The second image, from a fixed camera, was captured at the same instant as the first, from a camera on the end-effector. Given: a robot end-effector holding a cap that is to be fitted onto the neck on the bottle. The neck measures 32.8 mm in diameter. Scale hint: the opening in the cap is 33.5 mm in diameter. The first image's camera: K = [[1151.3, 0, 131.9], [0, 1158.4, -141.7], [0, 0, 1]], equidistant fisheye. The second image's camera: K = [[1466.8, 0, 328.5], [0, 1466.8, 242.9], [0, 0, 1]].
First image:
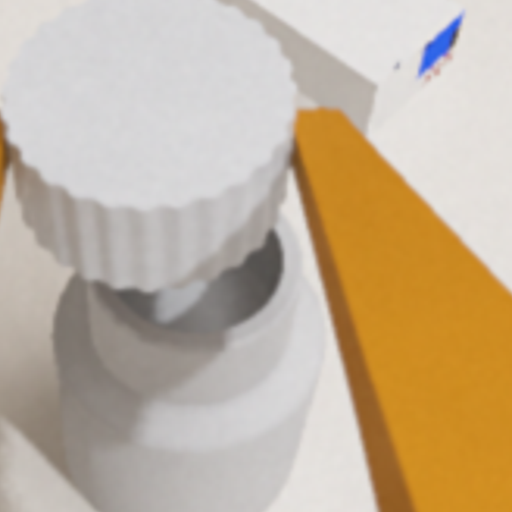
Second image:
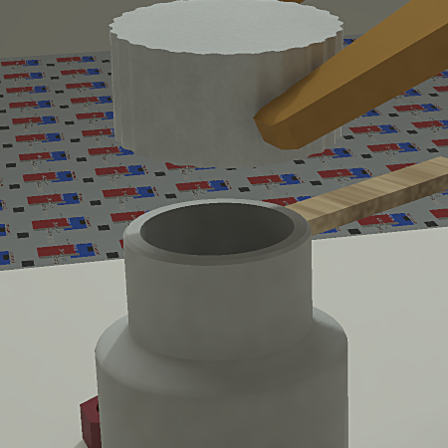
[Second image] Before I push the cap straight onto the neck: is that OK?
No. Shift the cap 0.25 cm left and 0.63 cm farther from the camera. Then push it straight on.
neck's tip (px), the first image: (195, 257)
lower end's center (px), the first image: (151, 176)
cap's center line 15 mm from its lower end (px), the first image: (148, 105)
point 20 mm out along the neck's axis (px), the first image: (201, 176)
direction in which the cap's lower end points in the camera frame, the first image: [0.04, 0.80, 0.60]
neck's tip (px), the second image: (217, 227)
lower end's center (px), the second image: (228, 130)
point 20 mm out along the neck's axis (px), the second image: (212, 117)
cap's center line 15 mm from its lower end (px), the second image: (227, 42)
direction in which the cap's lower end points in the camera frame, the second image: [-0.01, 0.92, 0.38]
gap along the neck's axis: 1.93 cm
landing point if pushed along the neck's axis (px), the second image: (232, 239)
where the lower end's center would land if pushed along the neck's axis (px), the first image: (149, 253)
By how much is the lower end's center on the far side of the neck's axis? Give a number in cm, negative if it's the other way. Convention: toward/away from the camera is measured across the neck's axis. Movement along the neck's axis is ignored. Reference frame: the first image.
0.02
